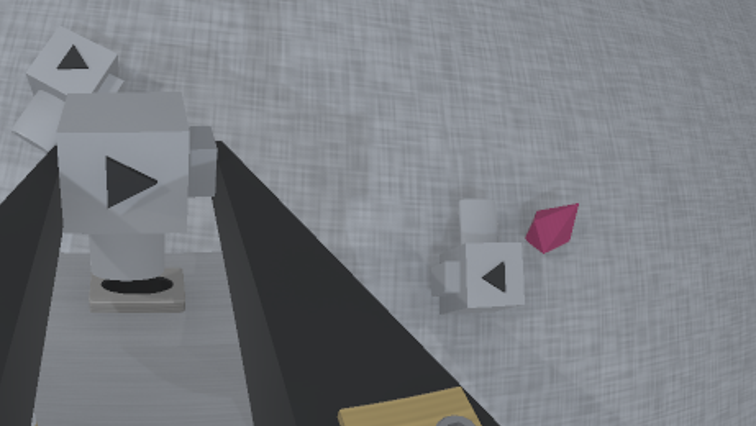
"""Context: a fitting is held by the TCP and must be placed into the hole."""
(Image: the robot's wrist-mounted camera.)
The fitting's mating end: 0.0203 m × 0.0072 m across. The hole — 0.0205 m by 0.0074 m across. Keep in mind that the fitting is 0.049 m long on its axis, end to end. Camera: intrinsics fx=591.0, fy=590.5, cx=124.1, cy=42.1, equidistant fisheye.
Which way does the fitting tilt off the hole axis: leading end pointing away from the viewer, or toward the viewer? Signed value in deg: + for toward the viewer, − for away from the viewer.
+6

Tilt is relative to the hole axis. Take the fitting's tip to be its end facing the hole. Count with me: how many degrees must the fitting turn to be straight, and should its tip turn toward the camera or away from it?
6 degrees, away from the camera.

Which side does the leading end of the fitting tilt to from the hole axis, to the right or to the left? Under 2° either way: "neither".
neither

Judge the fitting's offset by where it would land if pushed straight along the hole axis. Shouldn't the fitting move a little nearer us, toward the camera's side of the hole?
No

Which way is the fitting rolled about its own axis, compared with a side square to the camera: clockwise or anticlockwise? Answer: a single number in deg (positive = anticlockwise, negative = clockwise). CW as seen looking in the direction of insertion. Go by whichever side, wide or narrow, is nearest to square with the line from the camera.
-2
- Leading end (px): (127, 273)
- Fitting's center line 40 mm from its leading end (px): (124, 145)
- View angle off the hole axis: 45°
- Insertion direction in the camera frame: [0.01, 0.93, 0.37]
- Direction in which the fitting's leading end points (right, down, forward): [0.02, 0.96, 0.28]
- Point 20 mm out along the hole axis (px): (137, 234)

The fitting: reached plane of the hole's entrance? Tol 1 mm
No
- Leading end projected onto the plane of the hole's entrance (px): (128, 301)
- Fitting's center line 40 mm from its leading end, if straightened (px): (125, 153)
